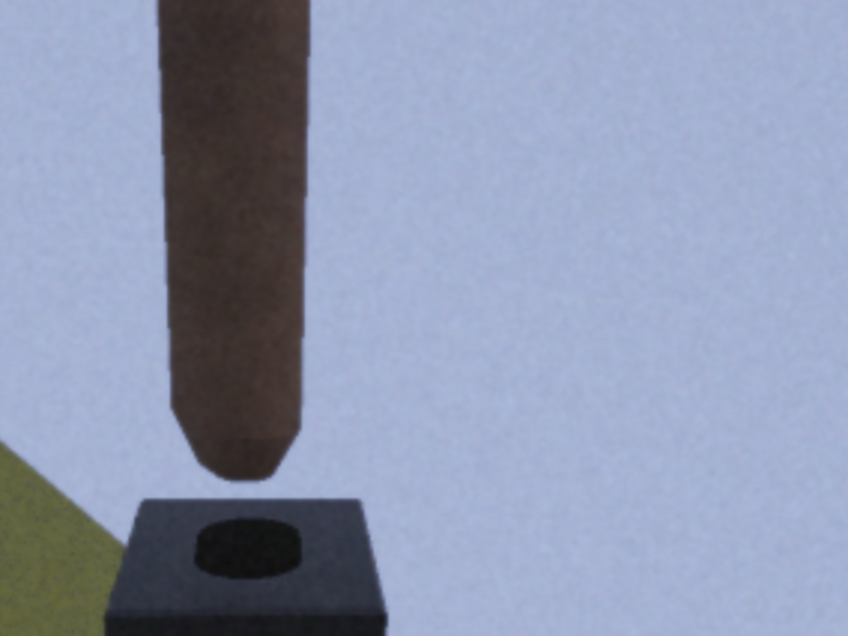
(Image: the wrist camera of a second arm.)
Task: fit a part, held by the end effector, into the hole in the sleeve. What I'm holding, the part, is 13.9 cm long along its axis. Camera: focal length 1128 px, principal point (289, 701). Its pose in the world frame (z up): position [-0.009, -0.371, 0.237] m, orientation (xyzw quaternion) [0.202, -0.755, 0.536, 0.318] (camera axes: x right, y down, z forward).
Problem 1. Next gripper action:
Turn the part 26° clockwise, as seen from its back end. Move the part 0.09 cm right and 0.13 cm farther from the camera. Then push it straight in.
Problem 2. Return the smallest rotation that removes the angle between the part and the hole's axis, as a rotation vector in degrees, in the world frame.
[0, 1, -1]
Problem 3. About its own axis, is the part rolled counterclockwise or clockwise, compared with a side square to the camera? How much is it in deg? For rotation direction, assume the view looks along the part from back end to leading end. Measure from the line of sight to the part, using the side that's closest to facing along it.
25° counterclockwise
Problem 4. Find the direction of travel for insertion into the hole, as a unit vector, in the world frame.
[-0.69, -0.14, -0.71]
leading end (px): (235, 467)
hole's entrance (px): (248, 546)
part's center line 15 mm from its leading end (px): (233, 263)
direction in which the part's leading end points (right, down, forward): [-0.02, 0.88, 0.48]
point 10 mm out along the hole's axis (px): (246, 425)
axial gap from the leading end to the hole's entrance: 0.70 cm
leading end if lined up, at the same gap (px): (247, 462)
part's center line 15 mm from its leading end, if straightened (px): (230, 262)
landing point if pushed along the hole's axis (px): (237, 552)
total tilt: 1°
